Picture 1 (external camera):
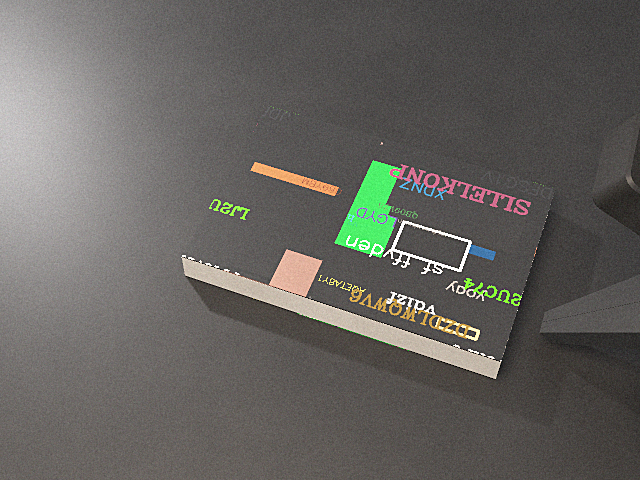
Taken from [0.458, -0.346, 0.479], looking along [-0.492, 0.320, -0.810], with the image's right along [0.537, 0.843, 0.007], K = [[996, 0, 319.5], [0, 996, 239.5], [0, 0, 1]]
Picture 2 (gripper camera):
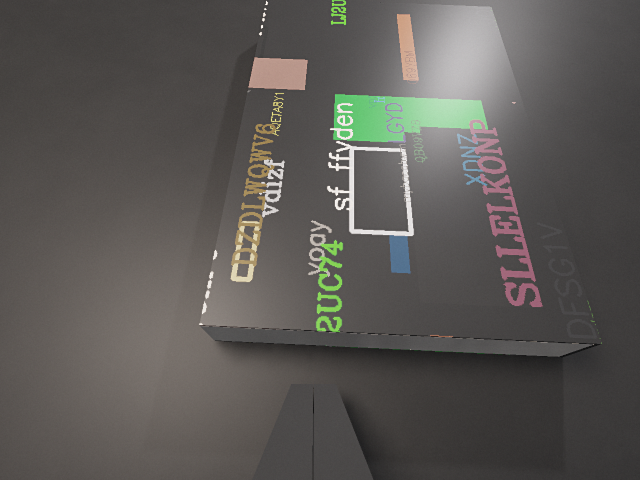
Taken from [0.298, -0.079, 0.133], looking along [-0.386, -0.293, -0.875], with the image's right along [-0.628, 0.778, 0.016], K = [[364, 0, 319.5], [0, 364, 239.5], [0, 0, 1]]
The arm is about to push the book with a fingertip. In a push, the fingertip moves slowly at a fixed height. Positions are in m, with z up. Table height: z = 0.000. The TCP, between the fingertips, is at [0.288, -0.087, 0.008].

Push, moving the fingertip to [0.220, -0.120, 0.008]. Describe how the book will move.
It slides along with almost no turn.

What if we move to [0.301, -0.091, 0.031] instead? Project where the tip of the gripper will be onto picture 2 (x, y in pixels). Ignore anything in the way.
[267, 414]
